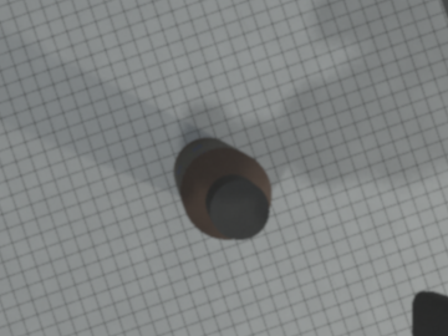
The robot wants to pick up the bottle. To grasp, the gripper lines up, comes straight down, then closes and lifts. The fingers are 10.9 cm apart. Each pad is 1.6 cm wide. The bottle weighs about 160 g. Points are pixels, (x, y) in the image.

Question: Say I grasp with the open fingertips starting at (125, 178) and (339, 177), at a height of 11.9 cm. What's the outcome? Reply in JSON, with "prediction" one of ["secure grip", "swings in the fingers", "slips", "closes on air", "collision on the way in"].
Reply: {"prediction": "secure grip"}
